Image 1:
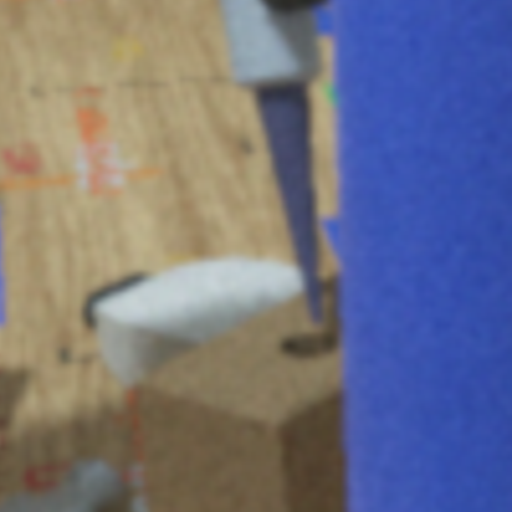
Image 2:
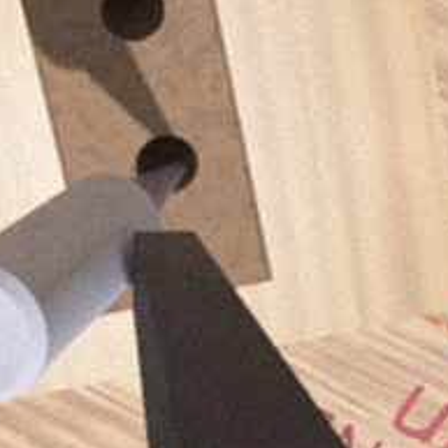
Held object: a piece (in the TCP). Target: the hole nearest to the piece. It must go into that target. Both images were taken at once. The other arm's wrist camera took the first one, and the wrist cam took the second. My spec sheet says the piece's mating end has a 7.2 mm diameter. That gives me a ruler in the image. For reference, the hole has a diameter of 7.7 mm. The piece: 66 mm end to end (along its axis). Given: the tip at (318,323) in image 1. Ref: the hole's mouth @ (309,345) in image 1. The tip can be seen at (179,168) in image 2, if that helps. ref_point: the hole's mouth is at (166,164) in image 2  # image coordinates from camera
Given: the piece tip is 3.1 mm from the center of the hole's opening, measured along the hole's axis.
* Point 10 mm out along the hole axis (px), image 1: (304,271)
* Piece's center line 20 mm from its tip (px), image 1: (292,163)
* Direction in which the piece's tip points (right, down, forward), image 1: [0.14, 0.98, 0.17]
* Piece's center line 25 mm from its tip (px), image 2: (122,215)
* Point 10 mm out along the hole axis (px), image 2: (174,194)
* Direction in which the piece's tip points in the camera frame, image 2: [0.33, -0.10, 0.94]
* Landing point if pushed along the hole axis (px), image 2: (176,159)
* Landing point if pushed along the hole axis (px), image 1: (319,346)
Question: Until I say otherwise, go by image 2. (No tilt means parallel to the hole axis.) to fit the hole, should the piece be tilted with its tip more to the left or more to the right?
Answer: left
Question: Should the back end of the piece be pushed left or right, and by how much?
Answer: Right, 16.2°
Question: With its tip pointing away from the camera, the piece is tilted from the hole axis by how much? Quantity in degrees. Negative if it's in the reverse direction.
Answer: +13.3
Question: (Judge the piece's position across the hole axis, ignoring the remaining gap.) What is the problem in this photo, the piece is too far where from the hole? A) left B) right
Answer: B
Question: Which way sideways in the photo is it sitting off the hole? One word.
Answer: right
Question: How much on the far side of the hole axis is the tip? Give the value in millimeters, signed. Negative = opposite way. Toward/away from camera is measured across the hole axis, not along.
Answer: 0
